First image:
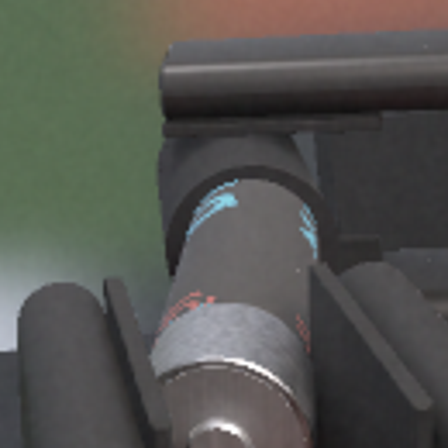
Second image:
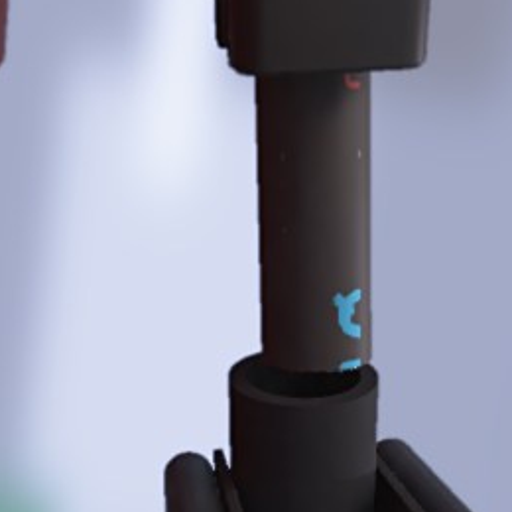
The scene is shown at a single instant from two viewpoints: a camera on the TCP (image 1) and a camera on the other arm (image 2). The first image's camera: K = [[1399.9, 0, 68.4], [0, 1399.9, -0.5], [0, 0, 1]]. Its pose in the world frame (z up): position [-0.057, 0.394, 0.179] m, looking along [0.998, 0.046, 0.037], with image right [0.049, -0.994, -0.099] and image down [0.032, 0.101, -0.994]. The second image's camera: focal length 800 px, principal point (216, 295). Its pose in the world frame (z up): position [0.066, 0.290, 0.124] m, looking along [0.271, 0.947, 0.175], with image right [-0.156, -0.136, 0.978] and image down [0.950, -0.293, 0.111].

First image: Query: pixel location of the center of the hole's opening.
(252, 249)
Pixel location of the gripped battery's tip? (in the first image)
(253, 240)
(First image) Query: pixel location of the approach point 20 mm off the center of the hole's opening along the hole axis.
(272, 315)
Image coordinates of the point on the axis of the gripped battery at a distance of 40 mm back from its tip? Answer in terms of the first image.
(229, 392)
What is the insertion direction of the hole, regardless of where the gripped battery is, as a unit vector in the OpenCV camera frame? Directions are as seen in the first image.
[0.03, -0.15, 0.99]
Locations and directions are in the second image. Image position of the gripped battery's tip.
(315, 360)
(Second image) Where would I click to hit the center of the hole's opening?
(302, 374)
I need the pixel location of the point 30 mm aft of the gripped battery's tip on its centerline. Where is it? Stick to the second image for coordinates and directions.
(312, 124)
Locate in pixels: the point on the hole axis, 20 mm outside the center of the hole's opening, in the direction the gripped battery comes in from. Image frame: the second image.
(304, 223)
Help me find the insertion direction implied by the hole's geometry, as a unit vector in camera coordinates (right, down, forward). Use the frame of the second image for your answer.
[0.02, 0.95, 0.30]
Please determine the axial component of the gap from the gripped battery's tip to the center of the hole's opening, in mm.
2 mm
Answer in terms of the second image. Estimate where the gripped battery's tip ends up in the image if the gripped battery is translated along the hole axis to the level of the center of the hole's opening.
(315, 373)
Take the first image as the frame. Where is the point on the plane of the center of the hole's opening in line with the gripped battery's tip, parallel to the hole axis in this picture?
(251, 235)
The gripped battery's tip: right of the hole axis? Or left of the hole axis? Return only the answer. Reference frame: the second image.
Right
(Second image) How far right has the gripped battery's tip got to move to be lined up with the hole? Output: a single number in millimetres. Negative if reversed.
-2
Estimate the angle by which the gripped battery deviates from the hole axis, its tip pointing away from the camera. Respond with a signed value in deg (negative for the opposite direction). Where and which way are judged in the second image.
-8.4
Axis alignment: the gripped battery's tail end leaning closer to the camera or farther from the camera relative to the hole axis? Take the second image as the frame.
Farther
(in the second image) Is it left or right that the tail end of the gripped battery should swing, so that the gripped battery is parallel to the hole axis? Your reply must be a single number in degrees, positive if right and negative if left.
1.6
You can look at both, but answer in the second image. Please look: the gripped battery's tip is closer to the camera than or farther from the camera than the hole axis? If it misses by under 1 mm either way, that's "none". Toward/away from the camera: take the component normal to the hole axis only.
none
